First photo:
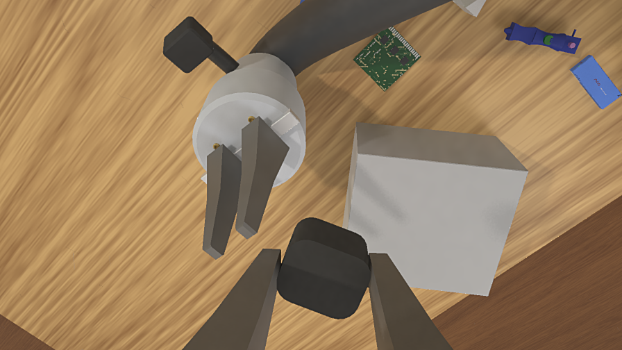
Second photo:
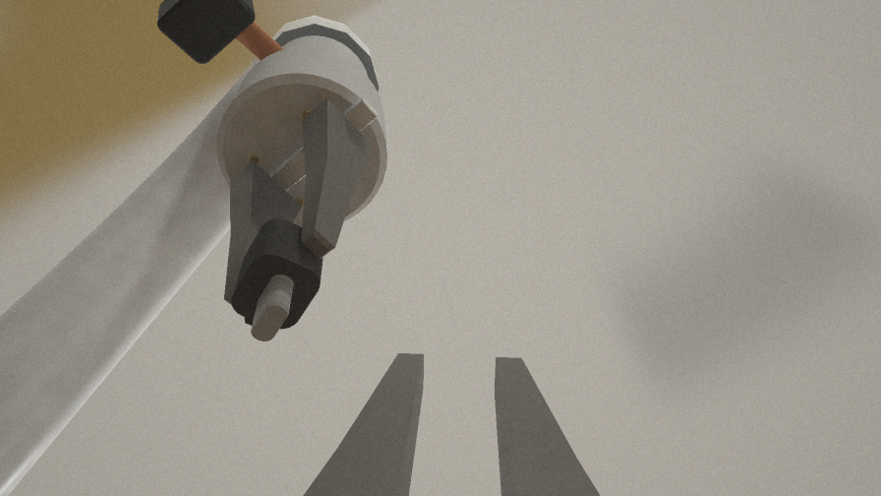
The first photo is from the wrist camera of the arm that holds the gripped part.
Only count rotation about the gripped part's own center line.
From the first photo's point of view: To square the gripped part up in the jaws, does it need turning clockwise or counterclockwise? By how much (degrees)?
Counterclockwise, 19.2 degrees

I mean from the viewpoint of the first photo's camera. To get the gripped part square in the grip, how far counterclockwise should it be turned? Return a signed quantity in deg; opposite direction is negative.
+19.2

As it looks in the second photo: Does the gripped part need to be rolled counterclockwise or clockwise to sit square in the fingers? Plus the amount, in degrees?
Clockwise, 19.2 degrees

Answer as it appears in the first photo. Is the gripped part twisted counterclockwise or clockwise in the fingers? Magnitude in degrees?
Clockwise, 19.2 degrees
